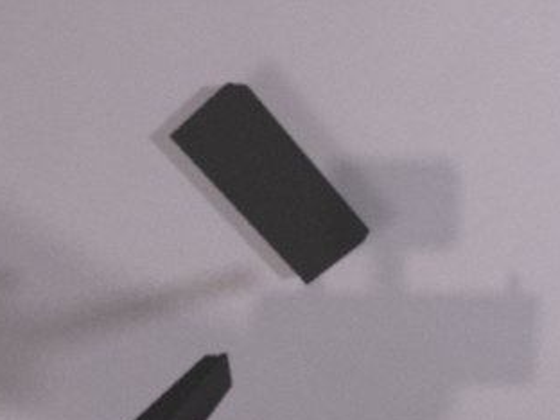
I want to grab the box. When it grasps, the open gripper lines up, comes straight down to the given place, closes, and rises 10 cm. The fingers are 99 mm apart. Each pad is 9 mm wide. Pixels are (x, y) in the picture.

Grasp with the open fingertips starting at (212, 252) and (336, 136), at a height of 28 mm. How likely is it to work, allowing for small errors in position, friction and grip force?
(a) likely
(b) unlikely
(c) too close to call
b
